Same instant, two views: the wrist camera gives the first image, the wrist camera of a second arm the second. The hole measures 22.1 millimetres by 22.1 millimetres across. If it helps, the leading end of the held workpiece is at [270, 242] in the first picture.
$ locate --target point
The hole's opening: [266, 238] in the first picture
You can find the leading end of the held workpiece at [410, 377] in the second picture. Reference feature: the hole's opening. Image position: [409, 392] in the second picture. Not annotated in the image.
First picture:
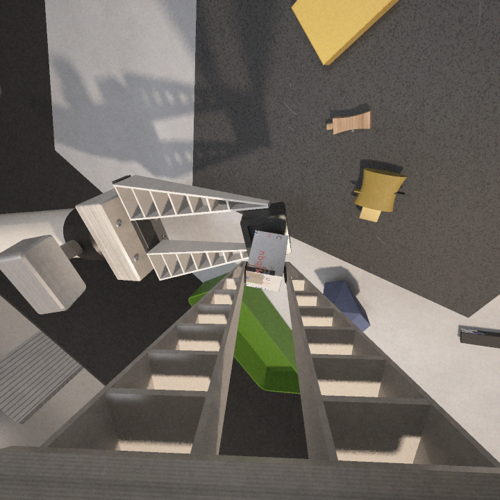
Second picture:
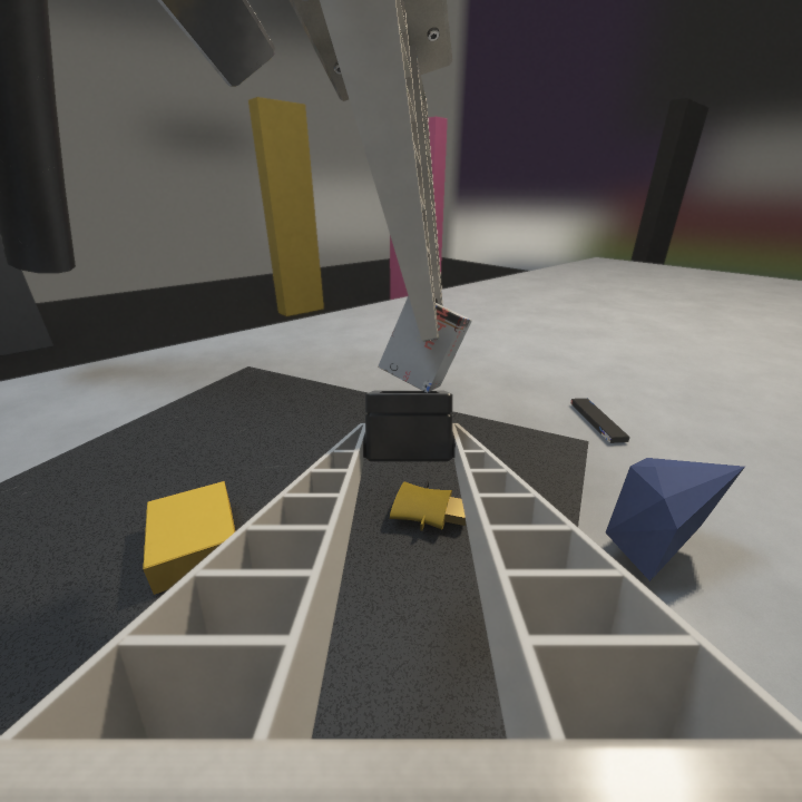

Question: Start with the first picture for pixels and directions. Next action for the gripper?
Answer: Swing the held workpiece's back end 7° to the right and 26° toward the viewer, pivoting on its leading end. Roll it 16° anticlockwise, as seen from its back end. Shift the held workpiece 2.9 mm to the left. Then guide it straight in.
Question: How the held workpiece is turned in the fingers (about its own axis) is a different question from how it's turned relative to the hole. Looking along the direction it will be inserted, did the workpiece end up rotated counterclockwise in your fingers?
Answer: No
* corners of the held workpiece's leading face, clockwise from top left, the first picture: [255, 229], [288, 235], [284, 253], [254, 248]
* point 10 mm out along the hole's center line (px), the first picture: [266, 245]
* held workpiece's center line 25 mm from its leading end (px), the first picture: [264, 275]
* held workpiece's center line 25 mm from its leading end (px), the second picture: [437, 318]
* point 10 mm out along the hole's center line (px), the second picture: [409, 366]
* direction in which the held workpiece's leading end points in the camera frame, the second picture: [-0.41, 0.87, 0.27]
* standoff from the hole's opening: 5.7 mm
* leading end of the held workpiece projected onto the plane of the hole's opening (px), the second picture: [410, 391]
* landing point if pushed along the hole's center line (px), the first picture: [270, 238]
